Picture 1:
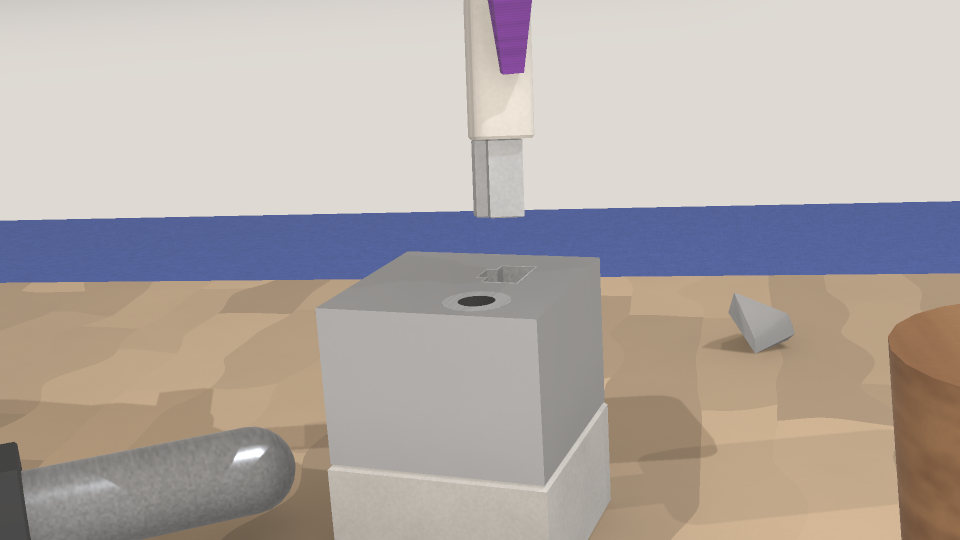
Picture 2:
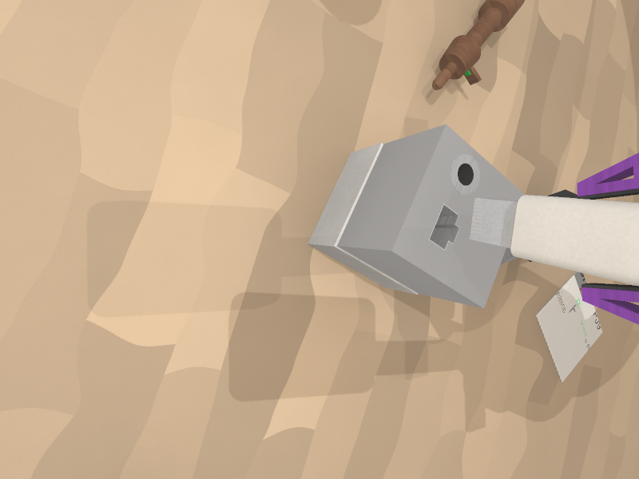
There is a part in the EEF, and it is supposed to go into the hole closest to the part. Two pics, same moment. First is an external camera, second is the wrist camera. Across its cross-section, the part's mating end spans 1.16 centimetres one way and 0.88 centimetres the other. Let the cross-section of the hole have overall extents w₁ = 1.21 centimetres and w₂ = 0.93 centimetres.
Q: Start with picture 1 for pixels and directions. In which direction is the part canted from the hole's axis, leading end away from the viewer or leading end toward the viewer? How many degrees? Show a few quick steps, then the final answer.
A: Leading end at (503, 215)
20 mm back along its center line: (499, 112)
If it were straight, that would be at (497, 113)
The difference has a component of 1.9 px away from the viewer
At about 0.67 px/mm, that's 1.9 / 0.67 = 2.8 mm
Its tail end leans asin(2.8 / 20) = 8° that way, so its leading end points toward the viewer
So: 8° toward
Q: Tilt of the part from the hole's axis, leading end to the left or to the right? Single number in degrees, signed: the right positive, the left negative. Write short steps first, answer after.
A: Leading end at (503, 215)
20 mm back along its center line: (499, 112)
If it were straight, that would be at (497, 113)
The difference has a component of 2.3 px to the right
At about 5.18 px/mm, that's 2.3 / 5.18 = 0.4 mm
Its tail end leans asin(0.4 / 20) = 1° that way, so its leading end points to the left
So: -1
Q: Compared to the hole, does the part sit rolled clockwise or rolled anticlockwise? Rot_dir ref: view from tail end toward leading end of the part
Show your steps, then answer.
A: Across its leading end, its midline runs from (480, 216) to (525, 214)
Matched to the hole, that would run from (482, 215) to (524, 215)
So it's rolled about 28° anticlockwise
So: Anticlockwise
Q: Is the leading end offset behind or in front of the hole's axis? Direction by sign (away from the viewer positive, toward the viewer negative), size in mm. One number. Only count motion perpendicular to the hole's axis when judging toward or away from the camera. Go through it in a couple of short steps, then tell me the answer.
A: Picture 1: leading end at (503, 215), hole at (509, 274)
Picture 2: leading end at (480, 218), hole at (444, 227)
Let g be the gap along the axis, d the offset away from picture 1's camera, and s the offset to the right in picture 1
s ≈ -0.6 mm
In picture 1 it looks 11.5 mm out along the axis: 0.97 g + 0.26 d = 11.5
In picture 2 it looks -2.4 mm across the axis (down is positive): 0.99 d - 0.14 s = -2.4
Solving: g = 12.5 mm, d = -2.5 mm
So: -2.5
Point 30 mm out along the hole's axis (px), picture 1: (501, 125)
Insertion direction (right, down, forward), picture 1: [0.06, 0.97, 0.25]
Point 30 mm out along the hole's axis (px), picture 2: (537, 227)
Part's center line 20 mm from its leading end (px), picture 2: (547, 229)
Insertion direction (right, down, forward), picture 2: [-0.45, -0.03, 0.89]
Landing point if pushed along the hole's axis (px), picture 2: (446, 219)
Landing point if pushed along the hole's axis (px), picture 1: (506, 277)
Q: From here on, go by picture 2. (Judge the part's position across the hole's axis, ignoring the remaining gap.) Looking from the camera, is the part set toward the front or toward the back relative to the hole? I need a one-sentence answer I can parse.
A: It is set toward the back.
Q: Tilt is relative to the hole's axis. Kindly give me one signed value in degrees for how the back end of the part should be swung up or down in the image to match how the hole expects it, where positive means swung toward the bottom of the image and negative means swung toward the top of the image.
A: -8°
